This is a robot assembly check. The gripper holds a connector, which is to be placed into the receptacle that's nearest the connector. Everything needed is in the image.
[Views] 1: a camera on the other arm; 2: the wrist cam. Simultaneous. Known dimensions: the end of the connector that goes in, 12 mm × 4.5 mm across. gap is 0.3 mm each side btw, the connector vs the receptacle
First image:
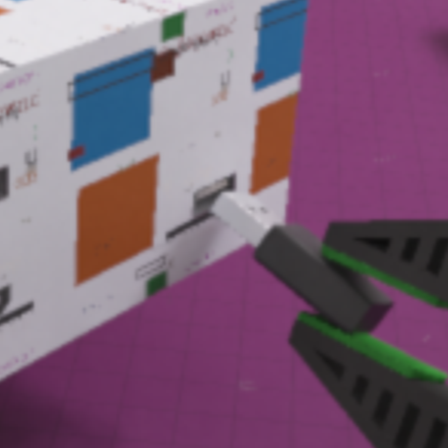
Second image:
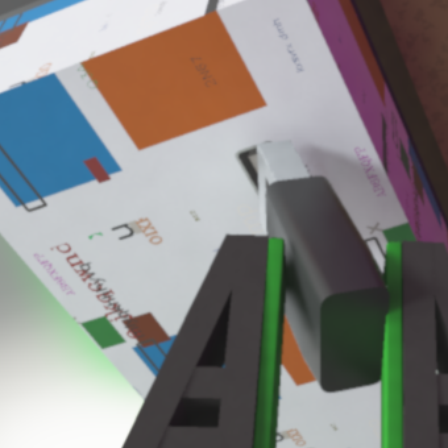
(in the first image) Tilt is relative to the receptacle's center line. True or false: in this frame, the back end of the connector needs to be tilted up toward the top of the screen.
True

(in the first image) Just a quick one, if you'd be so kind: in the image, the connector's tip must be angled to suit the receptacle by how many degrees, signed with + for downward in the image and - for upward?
+17°

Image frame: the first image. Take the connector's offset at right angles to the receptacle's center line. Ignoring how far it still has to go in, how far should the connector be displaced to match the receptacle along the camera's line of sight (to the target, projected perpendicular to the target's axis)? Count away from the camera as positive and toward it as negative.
-2 mm

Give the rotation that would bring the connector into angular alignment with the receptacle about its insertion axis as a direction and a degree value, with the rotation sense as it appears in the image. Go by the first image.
anticlockwise 24 deg

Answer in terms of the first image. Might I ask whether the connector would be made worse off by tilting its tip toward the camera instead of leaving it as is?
Yes

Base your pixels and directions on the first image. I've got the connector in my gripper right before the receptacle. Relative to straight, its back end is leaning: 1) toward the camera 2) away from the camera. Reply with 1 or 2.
2

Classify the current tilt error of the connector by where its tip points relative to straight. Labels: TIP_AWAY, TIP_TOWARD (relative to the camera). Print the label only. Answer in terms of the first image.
TIP_TOWARD
